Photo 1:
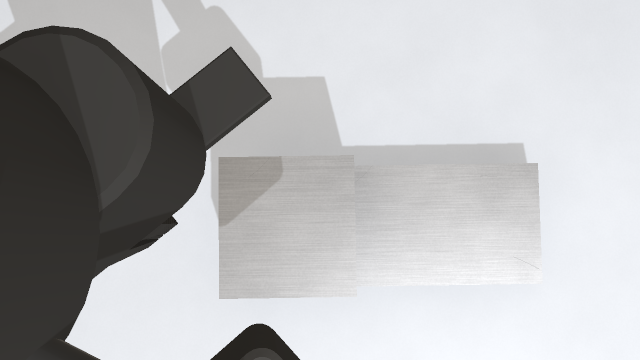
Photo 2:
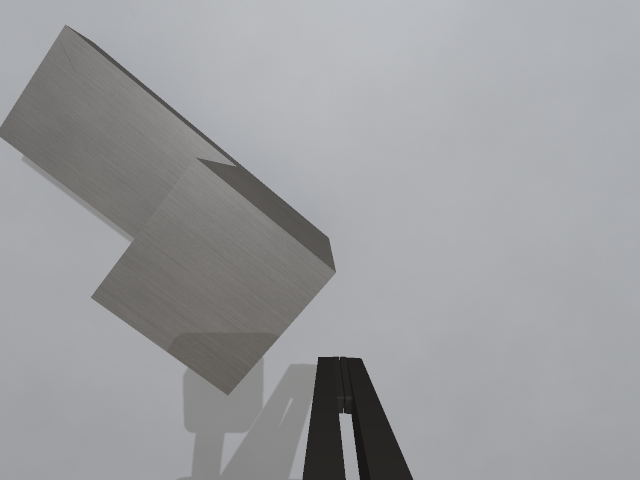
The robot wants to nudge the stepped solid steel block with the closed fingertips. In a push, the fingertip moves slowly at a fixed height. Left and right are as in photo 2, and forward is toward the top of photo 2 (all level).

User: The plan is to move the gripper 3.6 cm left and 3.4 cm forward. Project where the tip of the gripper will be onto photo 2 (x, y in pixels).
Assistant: (237, 272)

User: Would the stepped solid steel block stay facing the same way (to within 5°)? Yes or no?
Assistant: Yes

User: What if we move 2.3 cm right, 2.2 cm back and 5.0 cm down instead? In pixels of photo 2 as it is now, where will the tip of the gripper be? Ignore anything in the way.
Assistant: (375, 348)

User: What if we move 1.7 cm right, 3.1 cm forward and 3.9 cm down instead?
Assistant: (370, 255)

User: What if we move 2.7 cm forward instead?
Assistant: (340, 293)

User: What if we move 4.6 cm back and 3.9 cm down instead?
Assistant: (333, 401)

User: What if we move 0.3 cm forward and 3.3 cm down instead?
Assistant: (334, 317)

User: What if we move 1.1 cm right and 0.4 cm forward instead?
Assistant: (368, 352)
